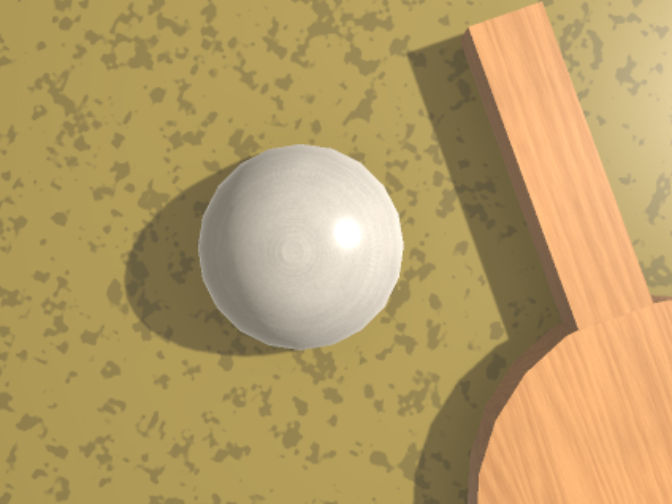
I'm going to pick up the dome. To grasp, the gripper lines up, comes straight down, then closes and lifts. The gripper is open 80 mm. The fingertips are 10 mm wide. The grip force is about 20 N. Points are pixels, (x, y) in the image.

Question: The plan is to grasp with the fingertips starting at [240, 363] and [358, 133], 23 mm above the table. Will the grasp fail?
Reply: Yes
